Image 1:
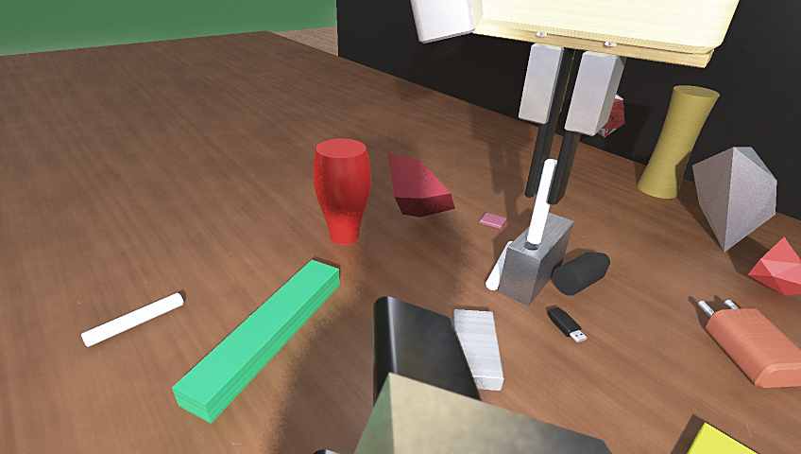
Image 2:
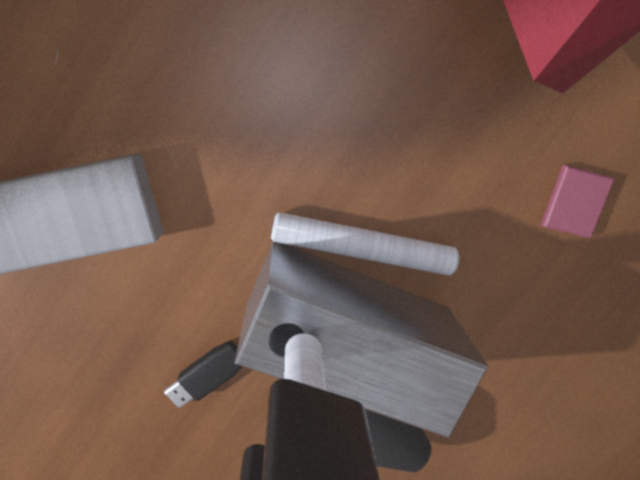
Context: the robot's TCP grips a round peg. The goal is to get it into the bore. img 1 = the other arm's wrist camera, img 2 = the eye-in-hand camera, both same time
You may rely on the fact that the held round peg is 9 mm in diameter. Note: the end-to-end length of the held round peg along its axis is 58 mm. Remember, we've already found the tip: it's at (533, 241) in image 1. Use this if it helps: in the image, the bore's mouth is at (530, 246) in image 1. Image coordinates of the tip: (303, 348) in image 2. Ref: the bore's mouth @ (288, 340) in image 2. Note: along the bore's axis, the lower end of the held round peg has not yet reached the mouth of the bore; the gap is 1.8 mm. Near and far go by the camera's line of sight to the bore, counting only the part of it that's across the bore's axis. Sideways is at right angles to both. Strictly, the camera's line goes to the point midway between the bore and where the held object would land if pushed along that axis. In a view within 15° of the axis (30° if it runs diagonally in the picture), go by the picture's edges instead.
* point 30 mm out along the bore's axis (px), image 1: (540, 207)
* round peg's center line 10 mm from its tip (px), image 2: (304, 368)
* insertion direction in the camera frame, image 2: [-0.05, -0.28, 0.96]
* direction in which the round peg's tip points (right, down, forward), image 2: [-0.05, -0.28, 0.96]
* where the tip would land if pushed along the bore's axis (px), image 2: (303, 345)
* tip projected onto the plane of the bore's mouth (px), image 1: (533, 243)
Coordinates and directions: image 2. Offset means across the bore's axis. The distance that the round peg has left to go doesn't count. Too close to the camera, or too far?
Too far.
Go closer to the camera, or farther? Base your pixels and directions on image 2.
Closer.
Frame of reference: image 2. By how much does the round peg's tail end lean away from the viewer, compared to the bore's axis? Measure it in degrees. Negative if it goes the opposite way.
0
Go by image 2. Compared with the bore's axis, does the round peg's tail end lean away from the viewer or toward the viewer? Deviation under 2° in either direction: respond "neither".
neither
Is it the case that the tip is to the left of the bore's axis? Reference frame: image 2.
no
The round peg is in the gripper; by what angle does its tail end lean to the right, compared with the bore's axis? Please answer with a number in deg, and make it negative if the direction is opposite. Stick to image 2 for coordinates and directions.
0
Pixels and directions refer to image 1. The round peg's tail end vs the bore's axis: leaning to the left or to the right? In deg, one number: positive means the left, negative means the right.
0
